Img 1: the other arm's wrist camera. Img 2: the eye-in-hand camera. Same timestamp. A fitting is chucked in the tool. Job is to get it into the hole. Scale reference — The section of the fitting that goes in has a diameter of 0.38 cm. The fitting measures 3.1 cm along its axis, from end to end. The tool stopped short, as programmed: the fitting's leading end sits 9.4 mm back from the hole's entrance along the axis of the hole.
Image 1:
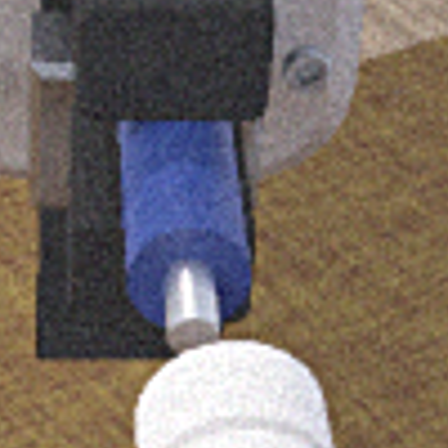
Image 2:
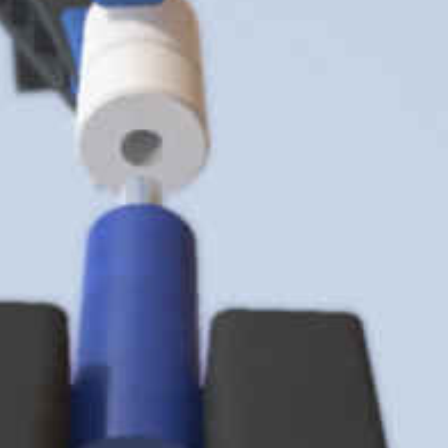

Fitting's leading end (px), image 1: (194, 338)
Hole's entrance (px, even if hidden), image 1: (229, 416)
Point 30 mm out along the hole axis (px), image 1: (198, 189)
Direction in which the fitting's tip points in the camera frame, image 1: [-0.01, 0.64, -0.77]
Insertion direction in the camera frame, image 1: [0.00, 0.63, -0.78]
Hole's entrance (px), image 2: (142, 148)
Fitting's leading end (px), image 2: (143, 192)
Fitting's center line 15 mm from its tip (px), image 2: (140, 311)
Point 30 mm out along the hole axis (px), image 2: (142, 379)
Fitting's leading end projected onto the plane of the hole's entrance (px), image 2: (143, 132)
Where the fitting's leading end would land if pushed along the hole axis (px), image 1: (203, 416)
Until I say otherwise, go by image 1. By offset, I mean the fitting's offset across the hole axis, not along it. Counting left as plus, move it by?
-1.8 mm
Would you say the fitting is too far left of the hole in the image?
Yes
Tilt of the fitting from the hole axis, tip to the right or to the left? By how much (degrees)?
1.0 deg left
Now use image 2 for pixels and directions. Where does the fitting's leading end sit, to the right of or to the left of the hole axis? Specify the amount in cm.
0.01 cm right
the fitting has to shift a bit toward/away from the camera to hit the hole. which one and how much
away, 1.8 mm
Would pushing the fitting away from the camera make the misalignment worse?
No
